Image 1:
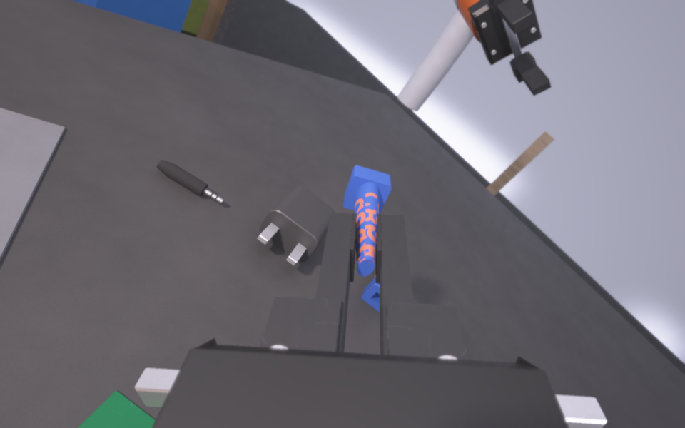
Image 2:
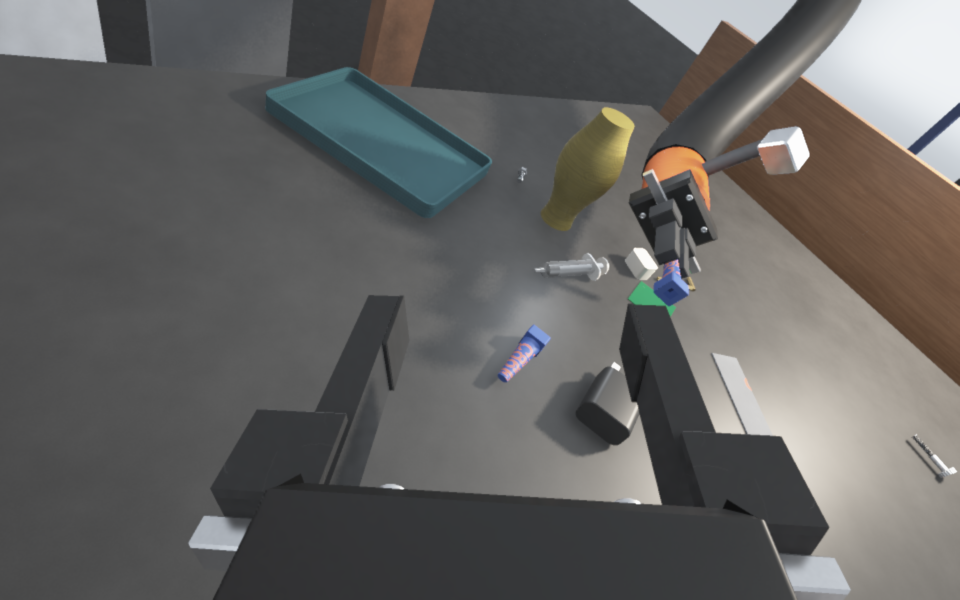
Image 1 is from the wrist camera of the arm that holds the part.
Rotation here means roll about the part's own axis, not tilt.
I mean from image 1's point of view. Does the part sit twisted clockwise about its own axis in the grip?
Yes

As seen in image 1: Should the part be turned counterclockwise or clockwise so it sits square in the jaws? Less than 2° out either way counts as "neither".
Counterclockwise
